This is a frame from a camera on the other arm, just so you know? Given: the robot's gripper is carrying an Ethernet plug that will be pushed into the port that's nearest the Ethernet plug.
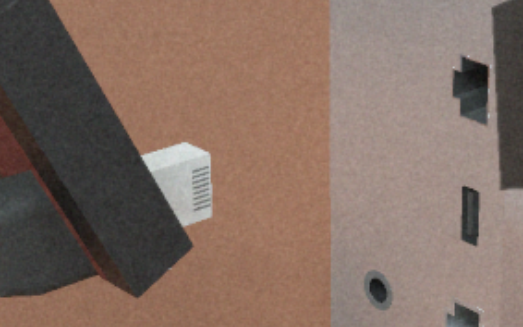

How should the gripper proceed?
It's lined up and straight, so push it straight in.
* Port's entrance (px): (474, 90)
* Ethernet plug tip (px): (199, 179)
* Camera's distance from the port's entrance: 33.3 cm
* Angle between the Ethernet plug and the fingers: 63.2 degrees
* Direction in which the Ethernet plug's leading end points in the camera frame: [0.67, -0.27, 0.69]
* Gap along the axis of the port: 66.5 mm
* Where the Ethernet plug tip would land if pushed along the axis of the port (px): (474, 90)
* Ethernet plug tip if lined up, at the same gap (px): (199, 179)
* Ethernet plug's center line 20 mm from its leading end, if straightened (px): (99, 211)
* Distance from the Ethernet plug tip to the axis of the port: 0.0 mm
